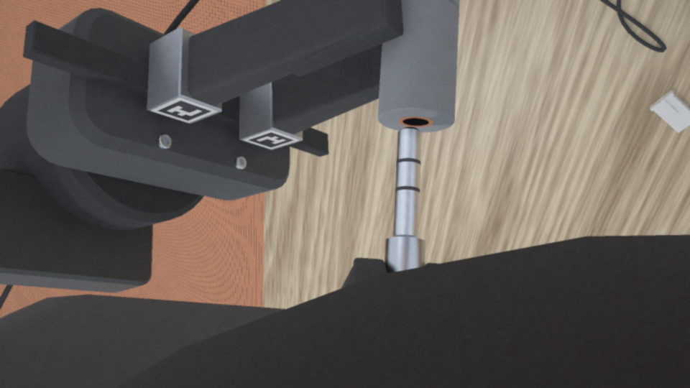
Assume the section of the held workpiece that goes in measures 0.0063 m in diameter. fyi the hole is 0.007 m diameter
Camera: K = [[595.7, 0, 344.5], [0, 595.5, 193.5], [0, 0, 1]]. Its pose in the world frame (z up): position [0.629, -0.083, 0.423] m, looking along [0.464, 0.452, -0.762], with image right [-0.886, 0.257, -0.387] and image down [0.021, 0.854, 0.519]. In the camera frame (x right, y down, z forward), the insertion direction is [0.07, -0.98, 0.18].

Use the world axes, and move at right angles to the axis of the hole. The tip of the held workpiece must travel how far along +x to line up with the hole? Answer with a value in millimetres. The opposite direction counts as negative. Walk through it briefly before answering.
Move right ≈ 1.5 mm, along [-0.93, 0.25, -0.28]
Move to the far side ≈ 0.1 mm, along [0.37, 0.63, -0.68]
x: 1.5 × -0.93 + 0.1 × 0.37 = -1.4 mm
So: -1.4
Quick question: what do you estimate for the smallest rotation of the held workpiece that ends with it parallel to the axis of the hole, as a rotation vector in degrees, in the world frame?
[-4, 2, -2]
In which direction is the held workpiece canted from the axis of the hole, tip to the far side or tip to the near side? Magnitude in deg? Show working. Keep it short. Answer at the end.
If it were straight, the held workpiece would be seen about 73° from end-on
It's seen about 68° from end-on
Its back end leans 73 - 68 = 5° to the near side, so its tip points to the far side
So: far side, 5°
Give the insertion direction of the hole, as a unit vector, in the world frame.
[0.00, -0.74, -0.68]
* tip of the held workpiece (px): (409, 129)
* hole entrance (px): (415, 121)
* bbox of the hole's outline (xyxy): [402, 117, 429, 125]
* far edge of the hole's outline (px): (415, 125)
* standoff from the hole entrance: 2.3 mm
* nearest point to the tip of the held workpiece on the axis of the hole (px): (415, 130)
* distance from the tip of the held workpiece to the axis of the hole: 1.5 mm
